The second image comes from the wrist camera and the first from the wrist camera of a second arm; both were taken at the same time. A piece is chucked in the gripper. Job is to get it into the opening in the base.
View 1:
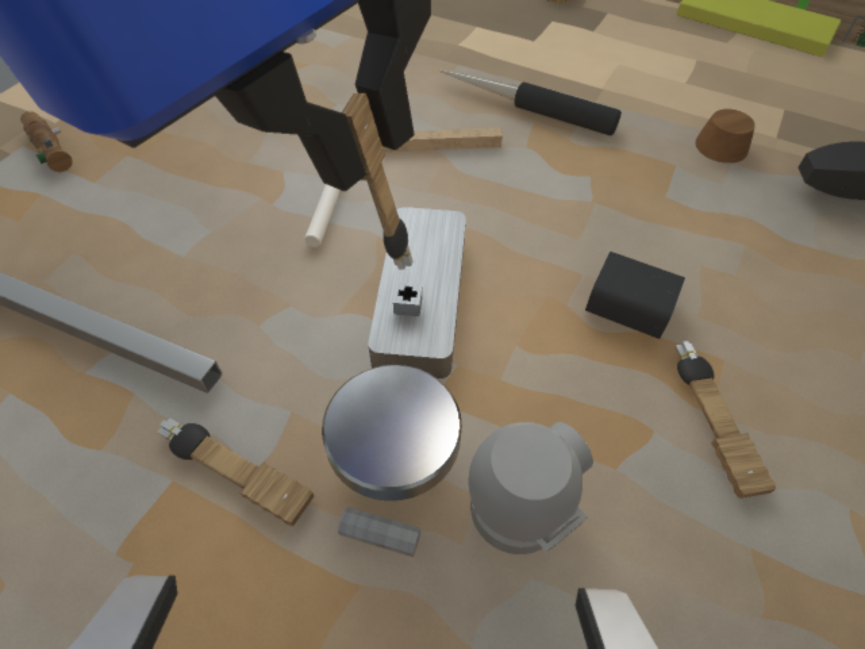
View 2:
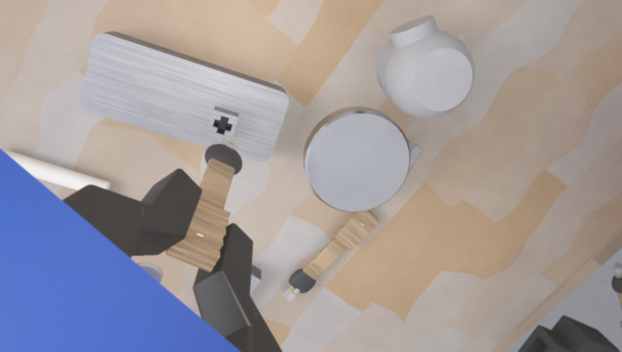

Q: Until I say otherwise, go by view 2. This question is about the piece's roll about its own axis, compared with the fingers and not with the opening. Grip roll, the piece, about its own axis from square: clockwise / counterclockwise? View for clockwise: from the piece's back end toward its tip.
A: counterclockwise
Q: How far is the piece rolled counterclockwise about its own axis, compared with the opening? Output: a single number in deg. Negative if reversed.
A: -9.3
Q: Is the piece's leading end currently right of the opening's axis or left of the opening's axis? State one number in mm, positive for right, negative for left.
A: 3.4
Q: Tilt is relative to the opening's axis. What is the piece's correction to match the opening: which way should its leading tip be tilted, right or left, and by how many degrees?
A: Left, 6.9 degrees
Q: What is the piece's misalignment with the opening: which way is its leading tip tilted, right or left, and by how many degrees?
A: Right, 6.9 degrees
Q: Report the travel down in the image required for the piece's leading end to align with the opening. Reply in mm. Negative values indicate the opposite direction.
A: -1.5
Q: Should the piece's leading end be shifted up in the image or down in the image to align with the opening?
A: up
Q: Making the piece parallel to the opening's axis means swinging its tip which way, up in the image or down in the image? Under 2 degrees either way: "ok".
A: down
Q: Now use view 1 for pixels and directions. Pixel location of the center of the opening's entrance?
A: (407, 293)
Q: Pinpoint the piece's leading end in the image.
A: (404, 263)
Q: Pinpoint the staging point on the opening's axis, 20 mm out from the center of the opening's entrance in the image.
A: (406, 258)
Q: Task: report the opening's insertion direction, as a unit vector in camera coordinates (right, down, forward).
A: [-0.01, 0.60, 0.80]
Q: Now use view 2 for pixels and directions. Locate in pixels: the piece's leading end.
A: (229, 143)
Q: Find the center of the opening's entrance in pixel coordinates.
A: (222, 125)
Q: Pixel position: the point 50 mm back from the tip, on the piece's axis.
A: (201, 227)
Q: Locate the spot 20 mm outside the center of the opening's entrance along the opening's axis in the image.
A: (219, 138)
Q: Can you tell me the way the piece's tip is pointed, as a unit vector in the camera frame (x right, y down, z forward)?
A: [0.01, -0.51, 0.86]
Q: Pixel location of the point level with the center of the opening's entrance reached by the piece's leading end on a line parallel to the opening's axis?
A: (231, 128)
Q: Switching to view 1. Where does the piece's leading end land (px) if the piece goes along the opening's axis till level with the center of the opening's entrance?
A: (405, 300)
